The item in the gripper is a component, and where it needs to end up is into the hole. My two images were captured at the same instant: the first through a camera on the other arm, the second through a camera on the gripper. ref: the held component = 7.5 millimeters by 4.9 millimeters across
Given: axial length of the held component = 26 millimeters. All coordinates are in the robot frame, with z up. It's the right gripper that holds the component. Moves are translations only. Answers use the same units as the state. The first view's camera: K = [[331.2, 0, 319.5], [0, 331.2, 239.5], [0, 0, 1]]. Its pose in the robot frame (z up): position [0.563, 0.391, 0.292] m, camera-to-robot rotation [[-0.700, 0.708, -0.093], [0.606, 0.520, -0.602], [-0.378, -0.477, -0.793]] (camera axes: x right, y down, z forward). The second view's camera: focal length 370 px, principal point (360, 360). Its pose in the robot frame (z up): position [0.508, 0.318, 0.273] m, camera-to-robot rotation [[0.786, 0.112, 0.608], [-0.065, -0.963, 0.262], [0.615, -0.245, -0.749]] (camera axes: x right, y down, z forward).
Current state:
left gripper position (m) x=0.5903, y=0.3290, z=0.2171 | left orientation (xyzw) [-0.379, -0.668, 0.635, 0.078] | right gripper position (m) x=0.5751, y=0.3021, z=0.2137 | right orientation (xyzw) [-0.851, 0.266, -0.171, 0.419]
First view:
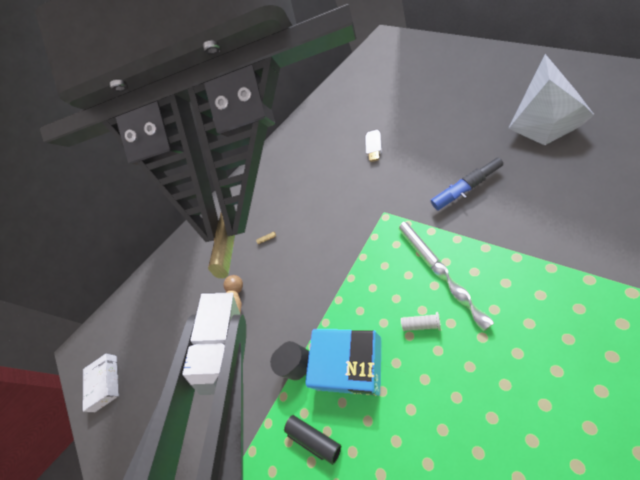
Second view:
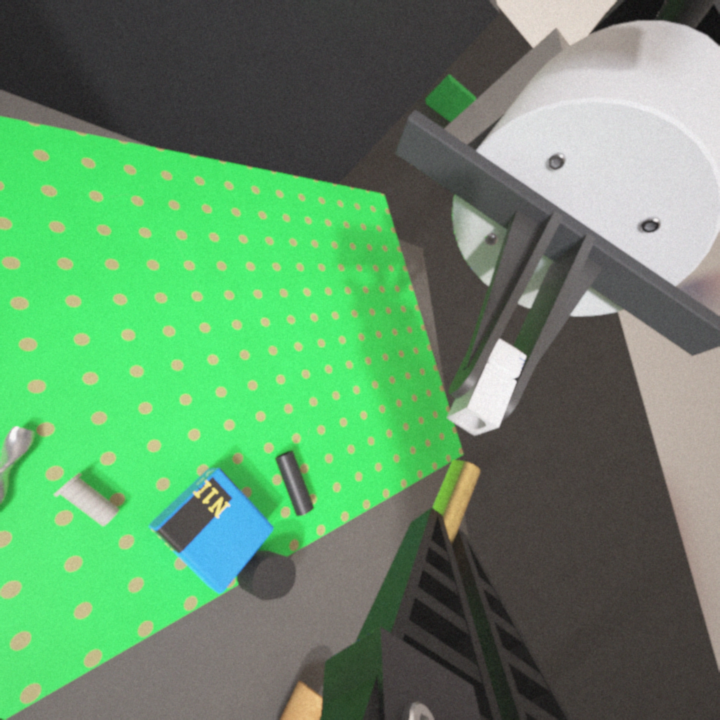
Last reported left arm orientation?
[-0.379, -0.668, 0.635, 0.078]
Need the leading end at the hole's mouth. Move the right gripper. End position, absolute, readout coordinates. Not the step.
x=0.5800, y=0.3124, z=0.2134
